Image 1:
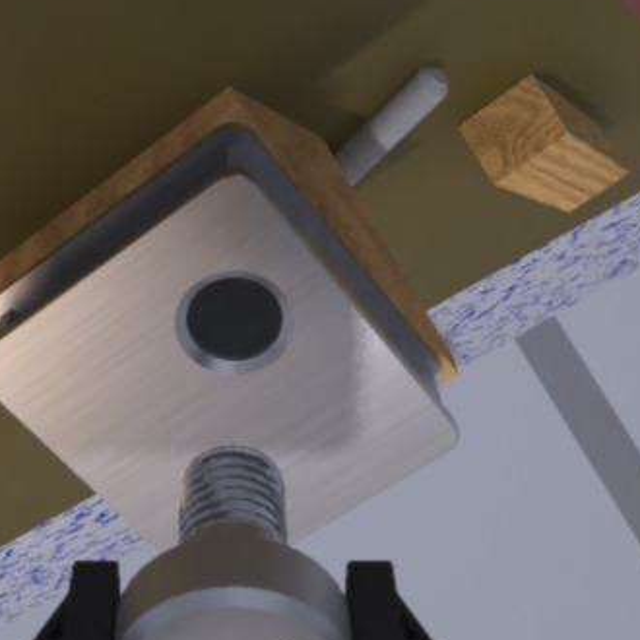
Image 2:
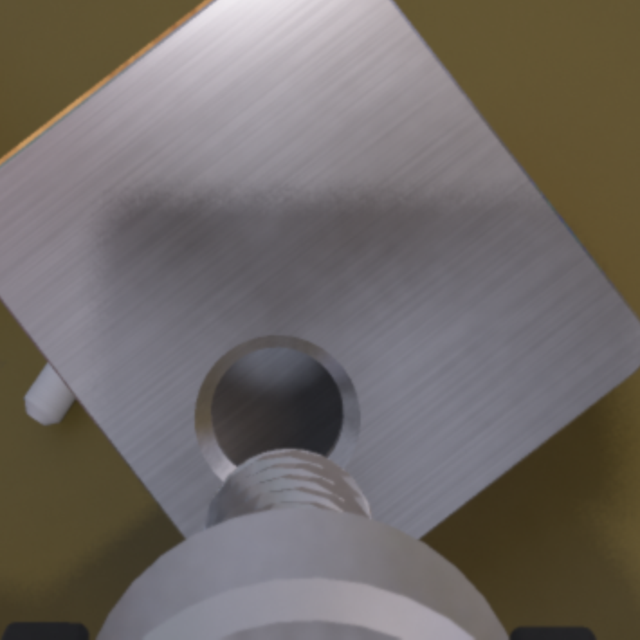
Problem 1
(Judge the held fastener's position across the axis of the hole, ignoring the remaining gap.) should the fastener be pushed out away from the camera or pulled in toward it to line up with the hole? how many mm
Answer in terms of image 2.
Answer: pushed out away from the camera, 4.3 mm
